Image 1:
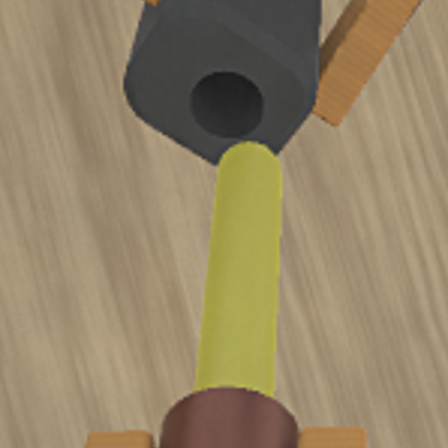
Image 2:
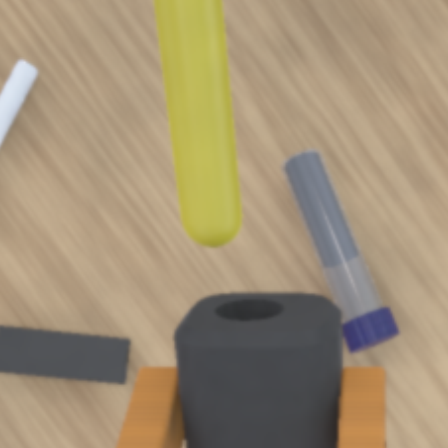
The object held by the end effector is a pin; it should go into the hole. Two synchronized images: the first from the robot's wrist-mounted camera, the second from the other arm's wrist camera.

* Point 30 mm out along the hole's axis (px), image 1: (211, 210)
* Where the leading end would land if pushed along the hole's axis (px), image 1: (255, 121)
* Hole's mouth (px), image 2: (249, 309)
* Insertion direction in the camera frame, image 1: [-0.02, -0.70, 0.71]
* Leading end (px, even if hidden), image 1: (251, 158)
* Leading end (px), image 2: (214, 246)
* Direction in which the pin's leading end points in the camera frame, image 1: [-0.04, -0.71, 0.70]
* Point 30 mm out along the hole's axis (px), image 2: (237, 129)
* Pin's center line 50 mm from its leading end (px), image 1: (235, 370)
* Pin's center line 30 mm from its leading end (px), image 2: (193, 52)
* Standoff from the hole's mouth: 11.3 mm
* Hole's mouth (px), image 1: (227, 105)
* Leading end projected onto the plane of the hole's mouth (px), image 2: (220, 310)
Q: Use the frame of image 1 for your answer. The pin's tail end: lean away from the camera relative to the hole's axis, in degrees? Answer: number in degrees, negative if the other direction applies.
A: 0.6
